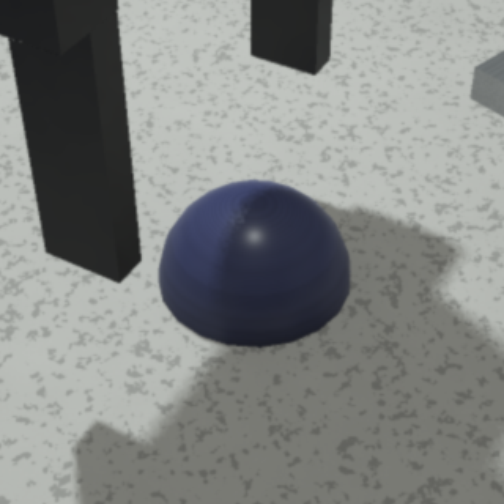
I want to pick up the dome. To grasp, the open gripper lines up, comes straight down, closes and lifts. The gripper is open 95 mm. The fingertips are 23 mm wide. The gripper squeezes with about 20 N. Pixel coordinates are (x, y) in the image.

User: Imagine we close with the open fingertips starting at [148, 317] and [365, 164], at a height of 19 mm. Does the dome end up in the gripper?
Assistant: No.
